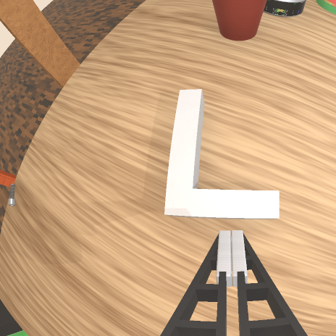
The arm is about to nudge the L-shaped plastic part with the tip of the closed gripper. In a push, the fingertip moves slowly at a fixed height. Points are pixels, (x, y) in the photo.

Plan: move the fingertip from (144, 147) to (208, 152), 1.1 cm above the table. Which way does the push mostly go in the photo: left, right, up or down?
right

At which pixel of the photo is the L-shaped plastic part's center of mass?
(203, 169)

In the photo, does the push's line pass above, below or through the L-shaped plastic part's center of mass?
Above it

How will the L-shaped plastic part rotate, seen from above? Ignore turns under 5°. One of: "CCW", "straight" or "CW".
CW
